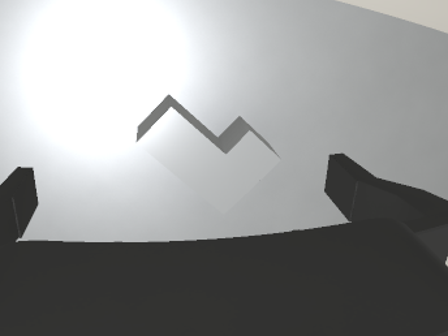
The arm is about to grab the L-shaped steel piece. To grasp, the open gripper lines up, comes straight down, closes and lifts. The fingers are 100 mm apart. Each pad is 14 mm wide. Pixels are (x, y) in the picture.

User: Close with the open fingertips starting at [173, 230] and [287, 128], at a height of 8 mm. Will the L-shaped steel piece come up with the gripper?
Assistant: Yes.
